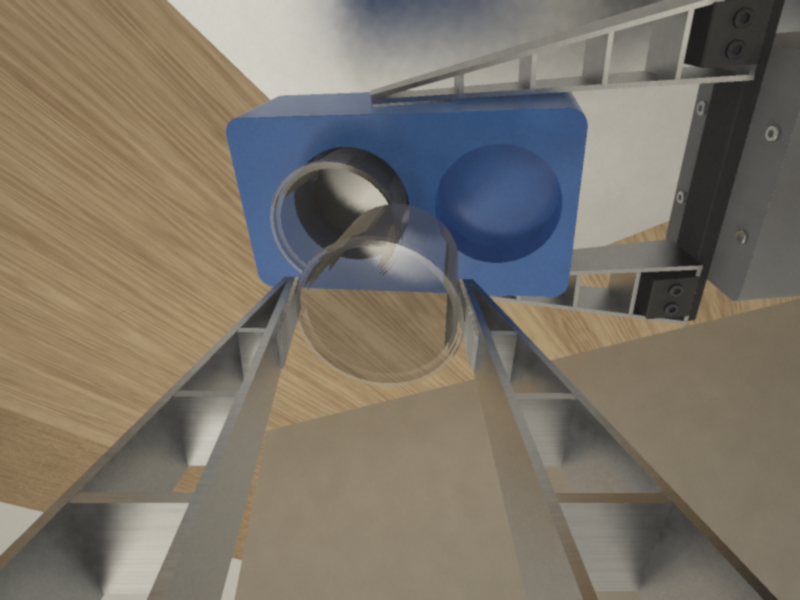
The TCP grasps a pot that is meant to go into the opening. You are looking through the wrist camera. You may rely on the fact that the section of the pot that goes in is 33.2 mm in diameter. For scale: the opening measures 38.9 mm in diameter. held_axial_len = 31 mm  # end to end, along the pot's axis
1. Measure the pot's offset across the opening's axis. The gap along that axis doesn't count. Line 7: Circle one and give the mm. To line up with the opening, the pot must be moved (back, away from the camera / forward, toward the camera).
Forward, toward the camera, 10.9 mm

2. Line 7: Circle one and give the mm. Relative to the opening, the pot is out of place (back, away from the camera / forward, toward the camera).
Back, away from the camera, 10.9 mm

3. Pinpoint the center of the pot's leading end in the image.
x=399, y=259

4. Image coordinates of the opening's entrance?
x=497, y=207

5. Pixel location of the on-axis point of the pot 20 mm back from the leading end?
x=385, y=295

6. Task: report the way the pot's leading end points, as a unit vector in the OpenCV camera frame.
[0.18, -0.52, 0.84]

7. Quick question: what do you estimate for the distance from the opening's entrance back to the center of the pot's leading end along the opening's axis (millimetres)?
26.4

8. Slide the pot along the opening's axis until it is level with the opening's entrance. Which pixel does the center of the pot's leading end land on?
x=413, y=222
